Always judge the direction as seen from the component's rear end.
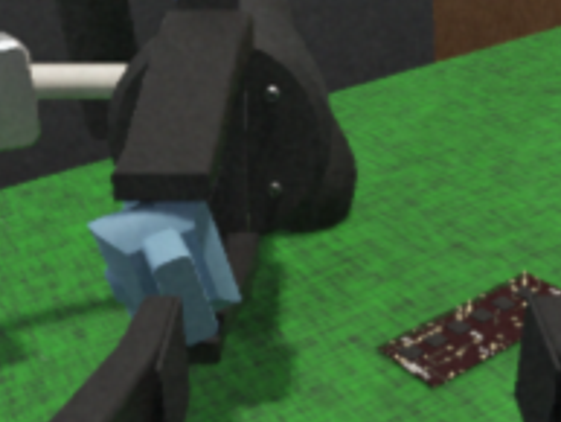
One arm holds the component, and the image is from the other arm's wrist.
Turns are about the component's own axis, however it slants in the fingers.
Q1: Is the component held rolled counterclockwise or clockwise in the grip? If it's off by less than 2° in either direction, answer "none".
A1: clockwise

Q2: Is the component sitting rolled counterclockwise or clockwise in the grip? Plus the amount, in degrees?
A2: clockwise, 15.7°
